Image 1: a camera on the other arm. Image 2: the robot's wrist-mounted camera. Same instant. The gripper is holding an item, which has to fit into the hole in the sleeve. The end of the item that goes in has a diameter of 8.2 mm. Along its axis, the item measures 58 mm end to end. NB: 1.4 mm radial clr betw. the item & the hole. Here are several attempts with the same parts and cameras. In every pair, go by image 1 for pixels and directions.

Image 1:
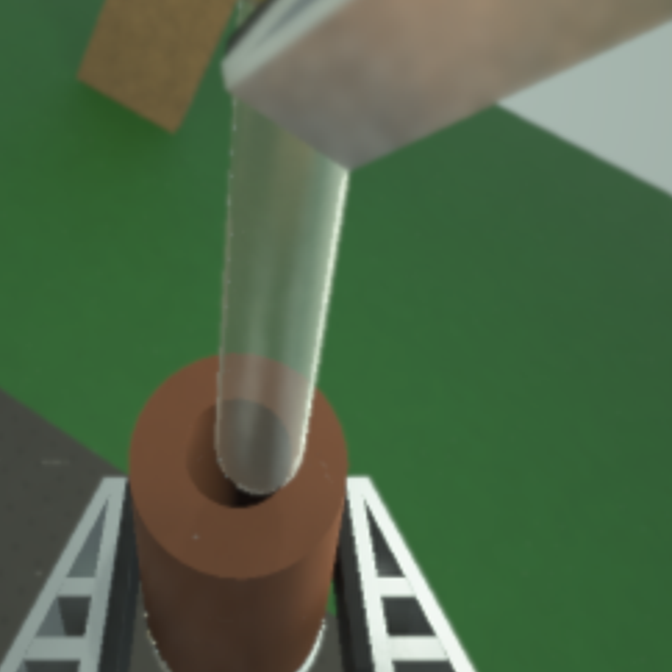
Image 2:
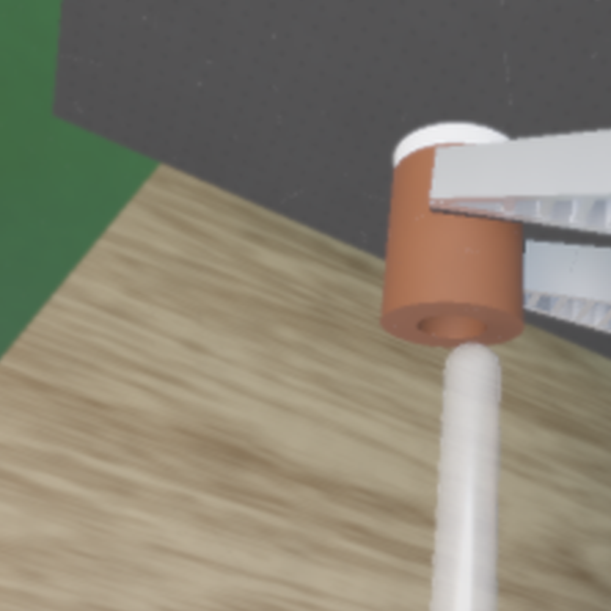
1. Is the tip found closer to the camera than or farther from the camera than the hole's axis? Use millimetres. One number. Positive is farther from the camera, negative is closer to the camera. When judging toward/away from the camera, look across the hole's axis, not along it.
-3.2

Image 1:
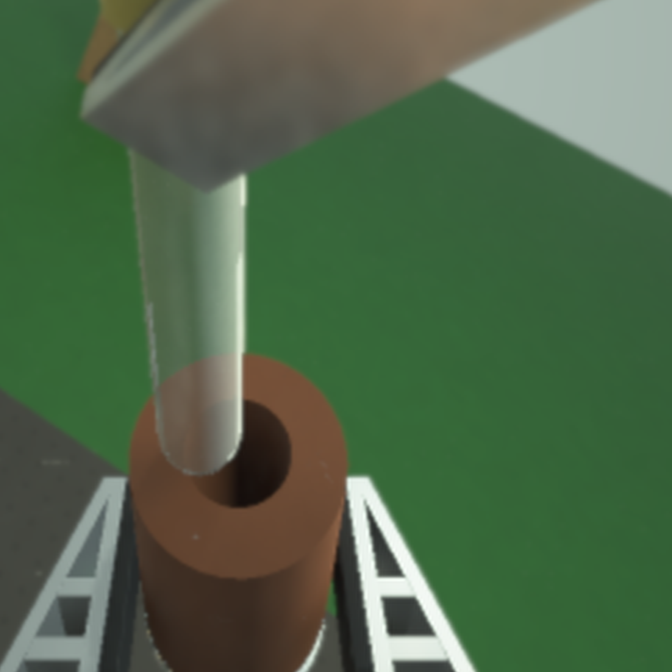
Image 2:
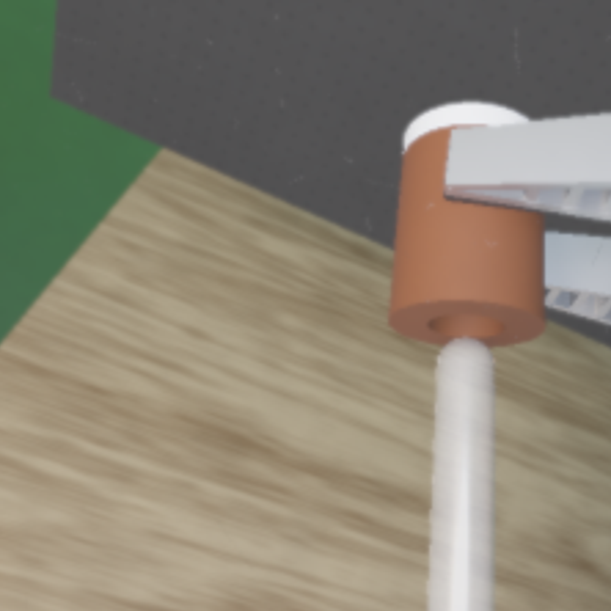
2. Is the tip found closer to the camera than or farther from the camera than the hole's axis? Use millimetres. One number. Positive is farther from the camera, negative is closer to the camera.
-0.3

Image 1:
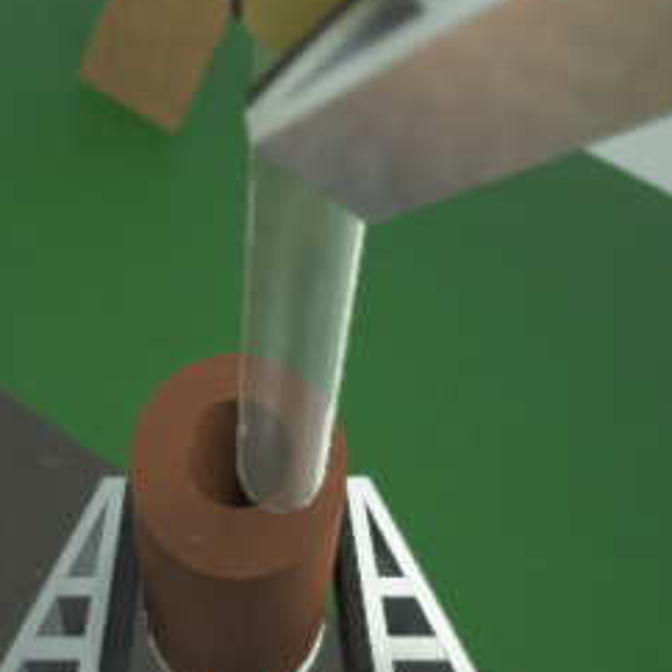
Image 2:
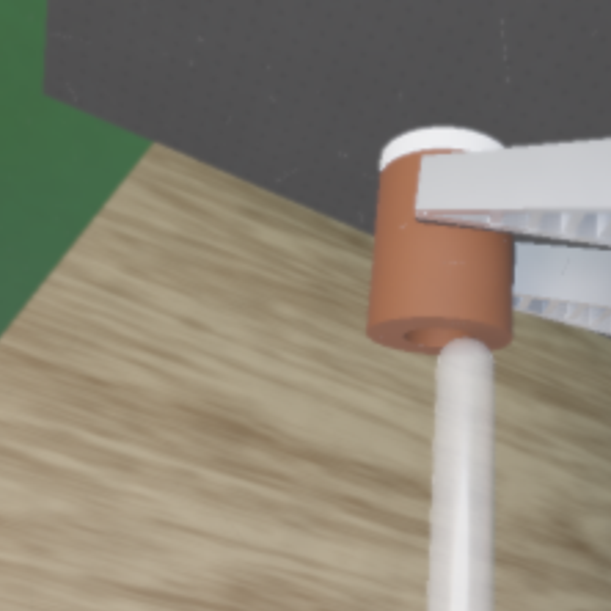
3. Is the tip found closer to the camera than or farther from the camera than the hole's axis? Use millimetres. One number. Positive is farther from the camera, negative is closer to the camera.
-3.4
